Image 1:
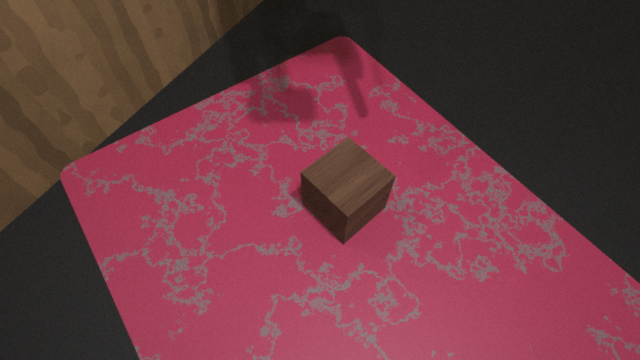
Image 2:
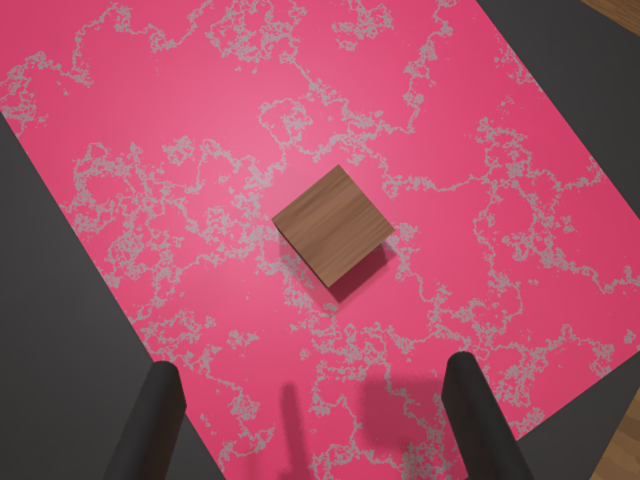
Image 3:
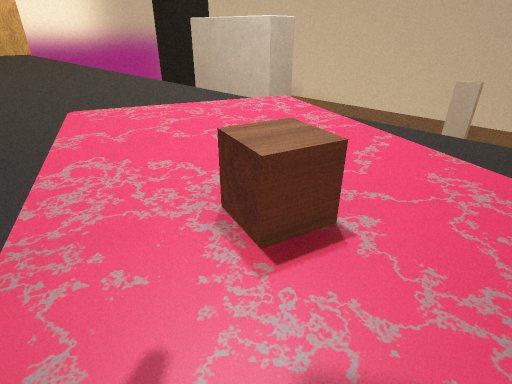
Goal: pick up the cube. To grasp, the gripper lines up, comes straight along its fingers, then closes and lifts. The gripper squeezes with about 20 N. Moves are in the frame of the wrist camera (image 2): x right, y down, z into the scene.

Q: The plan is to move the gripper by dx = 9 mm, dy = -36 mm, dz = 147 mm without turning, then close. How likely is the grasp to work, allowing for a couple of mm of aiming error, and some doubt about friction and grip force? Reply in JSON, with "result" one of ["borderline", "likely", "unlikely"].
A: {"result": "borderline"}

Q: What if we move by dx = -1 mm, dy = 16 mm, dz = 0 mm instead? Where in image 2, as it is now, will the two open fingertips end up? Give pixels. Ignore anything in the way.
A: (179, 435) and (437, 426)

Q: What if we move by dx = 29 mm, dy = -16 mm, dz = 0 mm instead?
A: (280, 330) and (536, 323)

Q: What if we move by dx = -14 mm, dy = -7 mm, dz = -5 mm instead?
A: (128, 364) and (398, 355)

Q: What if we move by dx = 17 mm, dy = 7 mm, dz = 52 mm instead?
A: (263, 358) and (444, 352)
